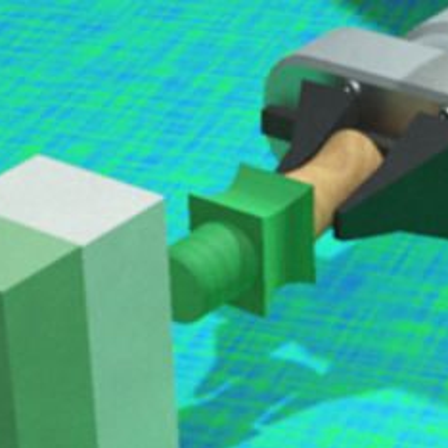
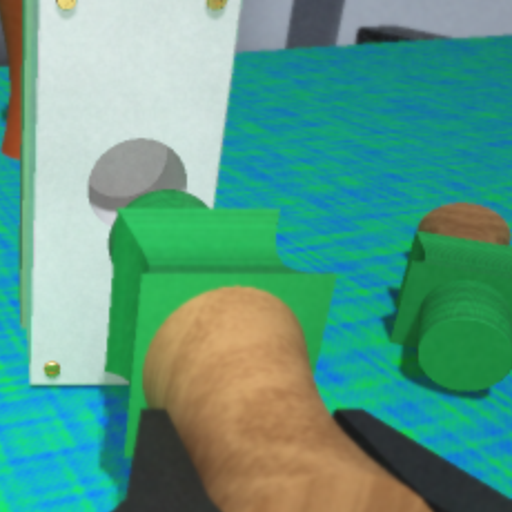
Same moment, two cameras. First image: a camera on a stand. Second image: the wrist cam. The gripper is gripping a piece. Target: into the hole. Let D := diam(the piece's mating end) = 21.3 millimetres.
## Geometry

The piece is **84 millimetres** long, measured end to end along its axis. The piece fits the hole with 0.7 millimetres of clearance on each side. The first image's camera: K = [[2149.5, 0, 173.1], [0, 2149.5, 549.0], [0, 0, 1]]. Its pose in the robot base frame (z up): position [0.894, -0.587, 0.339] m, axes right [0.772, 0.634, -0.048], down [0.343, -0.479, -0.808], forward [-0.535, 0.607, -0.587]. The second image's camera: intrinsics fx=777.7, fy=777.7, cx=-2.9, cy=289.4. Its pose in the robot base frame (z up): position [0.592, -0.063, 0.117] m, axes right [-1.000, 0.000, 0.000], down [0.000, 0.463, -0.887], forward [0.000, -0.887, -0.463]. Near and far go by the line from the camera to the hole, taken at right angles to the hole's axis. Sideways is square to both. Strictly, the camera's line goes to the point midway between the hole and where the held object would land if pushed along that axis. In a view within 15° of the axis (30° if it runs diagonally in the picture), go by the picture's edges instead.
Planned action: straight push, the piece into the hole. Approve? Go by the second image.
Not yet. Shift the piece 0.6 mm to the near side. Then guide it straight in.

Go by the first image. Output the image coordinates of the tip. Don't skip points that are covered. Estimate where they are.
[173, 290]

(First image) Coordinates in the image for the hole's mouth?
[106, 332]

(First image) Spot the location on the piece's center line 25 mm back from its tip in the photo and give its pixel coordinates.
[230, 253]

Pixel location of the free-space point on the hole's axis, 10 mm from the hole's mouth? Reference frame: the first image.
[130, 316]

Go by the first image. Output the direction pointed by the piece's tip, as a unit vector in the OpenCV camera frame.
[-0.63, 0.48, -0.61]

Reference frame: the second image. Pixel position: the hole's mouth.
[137, 186]

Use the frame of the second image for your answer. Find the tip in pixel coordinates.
[161, 238]

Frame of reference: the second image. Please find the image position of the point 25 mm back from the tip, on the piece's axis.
[190, 299]

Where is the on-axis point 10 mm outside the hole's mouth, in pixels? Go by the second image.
[144, 202]

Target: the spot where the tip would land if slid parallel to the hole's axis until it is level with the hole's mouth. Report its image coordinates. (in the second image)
[138, 188]

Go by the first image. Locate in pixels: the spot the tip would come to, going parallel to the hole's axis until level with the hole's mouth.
[105, 333]
